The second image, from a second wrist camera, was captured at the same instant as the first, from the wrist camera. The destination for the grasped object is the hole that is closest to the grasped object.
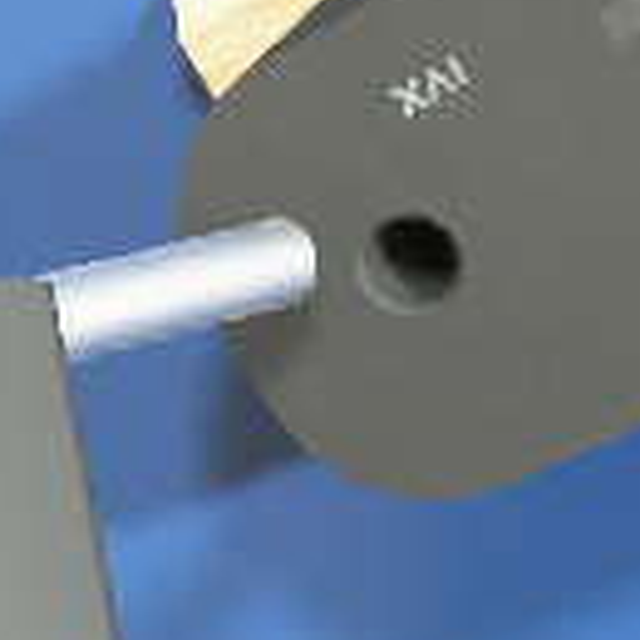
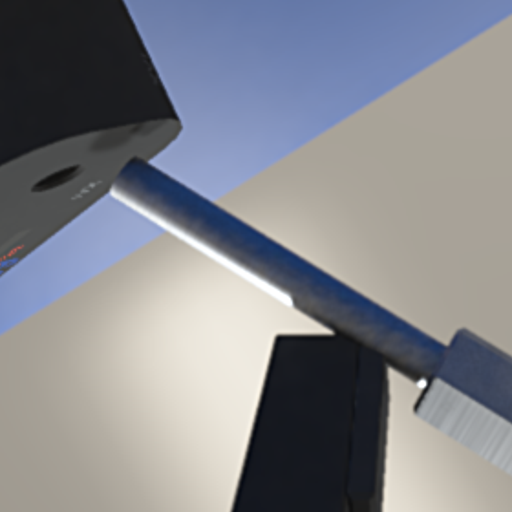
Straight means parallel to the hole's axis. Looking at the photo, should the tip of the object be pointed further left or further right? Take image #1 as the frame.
It should be pointed further left.
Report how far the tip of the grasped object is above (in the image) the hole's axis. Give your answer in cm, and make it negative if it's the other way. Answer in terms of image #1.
0.02
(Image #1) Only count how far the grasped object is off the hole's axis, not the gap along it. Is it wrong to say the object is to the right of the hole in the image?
Yes
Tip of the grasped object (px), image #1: [285, 260]
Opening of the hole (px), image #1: [408, 264]
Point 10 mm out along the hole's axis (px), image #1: [360, 332]
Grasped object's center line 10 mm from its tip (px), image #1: [137, 298]
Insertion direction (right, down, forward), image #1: [0.42, -0.43, 0.80]
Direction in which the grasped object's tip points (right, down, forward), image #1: [0.83, -0.25, 0.49]
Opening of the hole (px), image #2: [58, 178]
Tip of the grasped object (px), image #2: [124, 175]
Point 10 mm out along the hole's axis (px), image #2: [99, 270]
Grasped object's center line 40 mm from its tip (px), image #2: [473, 390]
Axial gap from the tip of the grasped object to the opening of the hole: 0.27 cm
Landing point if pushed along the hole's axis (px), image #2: [113, 151]
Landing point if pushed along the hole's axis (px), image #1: [300, 243]
